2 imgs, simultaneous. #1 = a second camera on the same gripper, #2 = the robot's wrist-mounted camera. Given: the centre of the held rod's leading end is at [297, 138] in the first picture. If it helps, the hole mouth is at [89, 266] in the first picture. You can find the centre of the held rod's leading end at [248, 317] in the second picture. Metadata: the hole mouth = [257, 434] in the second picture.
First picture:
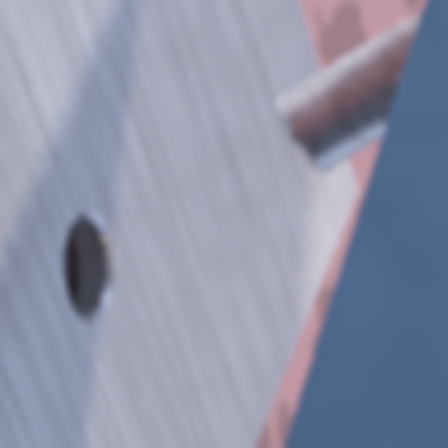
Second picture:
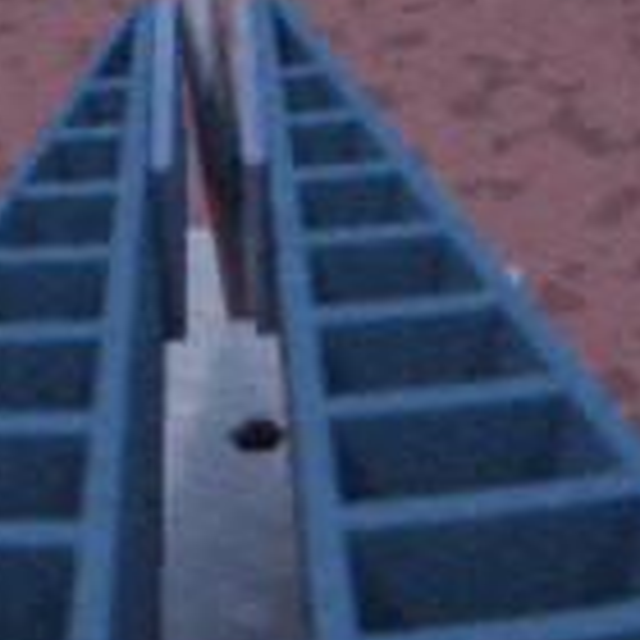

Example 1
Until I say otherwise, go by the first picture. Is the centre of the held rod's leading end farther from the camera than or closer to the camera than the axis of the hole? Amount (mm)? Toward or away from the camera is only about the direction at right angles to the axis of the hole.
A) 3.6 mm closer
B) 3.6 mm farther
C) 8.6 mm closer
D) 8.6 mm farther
B
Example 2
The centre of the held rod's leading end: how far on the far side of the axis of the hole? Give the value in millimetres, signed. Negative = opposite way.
3.6
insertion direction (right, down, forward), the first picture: [-0.98, 0.10, 0.19]
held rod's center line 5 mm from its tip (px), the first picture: [380, 86]
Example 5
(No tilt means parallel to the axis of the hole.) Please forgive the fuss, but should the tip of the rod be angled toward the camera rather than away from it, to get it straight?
No
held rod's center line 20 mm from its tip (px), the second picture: [216, 124]
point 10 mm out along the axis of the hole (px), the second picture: [252, 359]
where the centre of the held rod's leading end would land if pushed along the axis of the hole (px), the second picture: [253, 393]
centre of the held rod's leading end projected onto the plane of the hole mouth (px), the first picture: [115, 153]
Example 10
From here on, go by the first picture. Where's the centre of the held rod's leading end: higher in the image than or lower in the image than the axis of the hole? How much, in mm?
5.7 mm higher
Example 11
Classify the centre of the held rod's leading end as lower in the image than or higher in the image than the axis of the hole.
higher
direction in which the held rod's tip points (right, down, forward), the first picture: [-0.85, 0.53, -0.08]
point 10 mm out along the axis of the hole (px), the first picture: [275, 252]
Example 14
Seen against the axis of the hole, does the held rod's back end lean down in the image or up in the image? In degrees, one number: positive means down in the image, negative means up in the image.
-28
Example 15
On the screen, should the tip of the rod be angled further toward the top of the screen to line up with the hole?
Yes
